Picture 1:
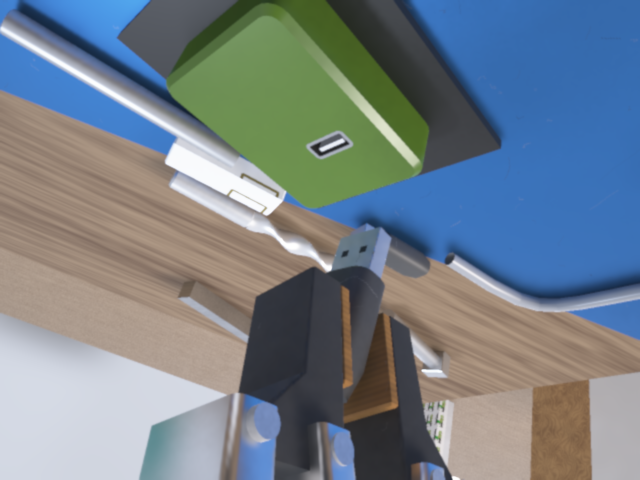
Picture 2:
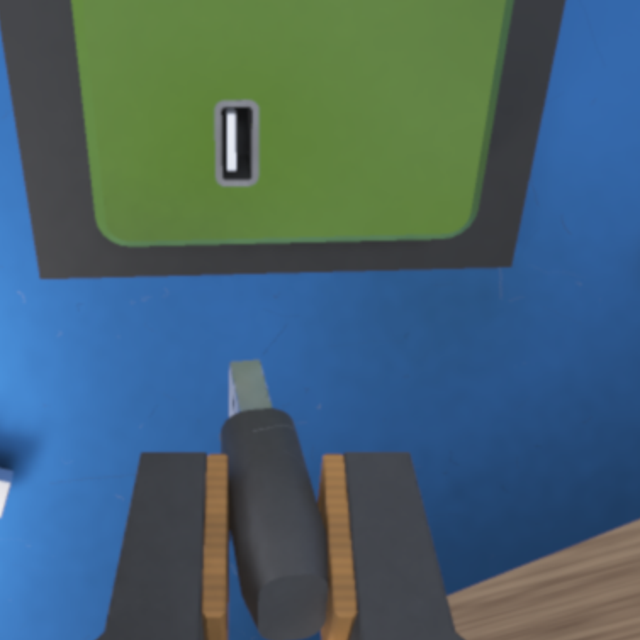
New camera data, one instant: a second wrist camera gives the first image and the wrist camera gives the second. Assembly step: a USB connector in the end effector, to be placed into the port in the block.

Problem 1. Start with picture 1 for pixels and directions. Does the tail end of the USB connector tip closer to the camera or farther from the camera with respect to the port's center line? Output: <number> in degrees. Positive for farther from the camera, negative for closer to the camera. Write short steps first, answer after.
If it were straight, the USB connector would be seen about 59° from end-on
It's seen about 54° from end-on
Its tail end leans 59 - 54 = 5° closer to the camera, so its tip points farther from the camera
Final answer: -5

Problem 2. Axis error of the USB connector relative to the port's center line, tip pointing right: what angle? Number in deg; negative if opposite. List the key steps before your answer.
Tip at (365, 237)
10 mm back along its center line: (355, 272)
If it were straight, that would be at (356, 274)
The difference has a component of 2.3 px left
At about 4.5 px/mm, that's 2.3 / 4.5 = 0.5 mm
Its tail end leans asin(0.5 / 10) = 3° that way, so its tip points right
Final answer: +3

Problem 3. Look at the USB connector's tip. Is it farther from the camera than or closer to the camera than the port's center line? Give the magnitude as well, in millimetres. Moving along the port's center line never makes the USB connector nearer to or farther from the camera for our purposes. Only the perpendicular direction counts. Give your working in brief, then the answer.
Picture 1: tip at (365, 237), port at (329, 145)
Picture 2: tip at (244, 393), port at (237, 144)
Let g be the gap along the axis, d the offset away from picture 1's camera, and s the offset to the right in picture 1
s ≈ 15.8 mm
In picture 1 it looks 17.6 mm out along the axis: 0.76 g + 0.65 d - 0.04 s = 17.6
In picture 2 it looks 34.8 mm out along the axis: 0.34 g - 0.78 d + 0.53 s = 34.8
Solving: g = 38.6 mm, d = -17.1 mm
Final answer: 17.1 mm closer
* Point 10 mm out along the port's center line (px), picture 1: (321, 170)
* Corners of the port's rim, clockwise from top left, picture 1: (308, 146), (339, 132), (350, 143), (319, 156)
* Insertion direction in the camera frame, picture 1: [0.24, -0.83, 0.50]
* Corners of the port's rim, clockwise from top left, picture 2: (220, 107), (252, 106), (252, 179), (222, 180)
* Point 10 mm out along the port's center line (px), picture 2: (239, 166)
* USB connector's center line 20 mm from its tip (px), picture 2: (266, 490)
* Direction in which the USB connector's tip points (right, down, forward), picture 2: [-0.14, -0.58, 0.80]
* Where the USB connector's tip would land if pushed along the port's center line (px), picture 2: (233, 267)
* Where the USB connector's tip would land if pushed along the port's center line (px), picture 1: (393, 119)
